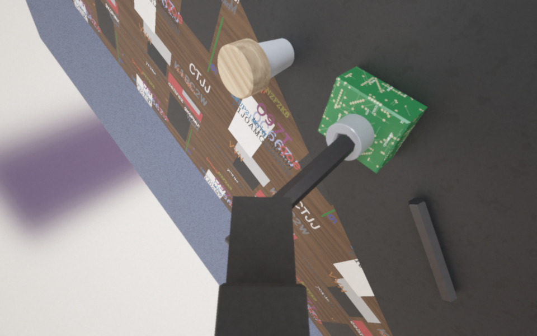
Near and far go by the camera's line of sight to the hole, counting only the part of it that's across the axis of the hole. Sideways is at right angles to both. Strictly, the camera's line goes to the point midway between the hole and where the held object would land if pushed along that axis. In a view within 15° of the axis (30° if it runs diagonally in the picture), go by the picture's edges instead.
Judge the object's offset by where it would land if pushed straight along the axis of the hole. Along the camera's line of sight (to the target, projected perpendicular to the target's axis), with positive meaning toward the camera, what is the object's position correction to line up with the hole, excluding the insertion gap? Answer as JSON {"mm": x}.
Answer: {"mm": -7.5}
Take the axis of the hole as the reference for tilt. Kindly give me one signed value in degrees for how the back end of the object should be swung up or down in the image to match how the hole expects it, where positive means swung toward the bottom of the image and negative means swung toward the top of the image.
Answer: -4°
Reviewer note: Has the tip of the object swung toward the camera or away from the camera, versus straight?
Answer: The tip has swung 11° toward the camera.
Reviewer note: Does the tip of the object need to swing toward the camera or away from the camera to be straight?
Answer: The tip needs to swing 11° away from the camera.
